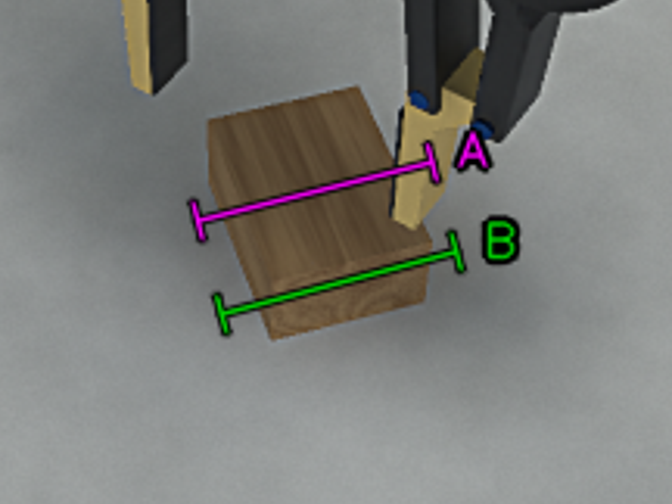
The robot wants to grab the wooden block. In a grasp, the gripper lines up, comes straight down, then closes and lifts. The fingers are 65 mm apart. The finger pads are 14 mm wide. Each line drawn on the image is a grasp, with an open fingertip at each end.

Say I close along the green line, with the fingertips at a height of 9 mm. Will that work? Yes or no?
Yes
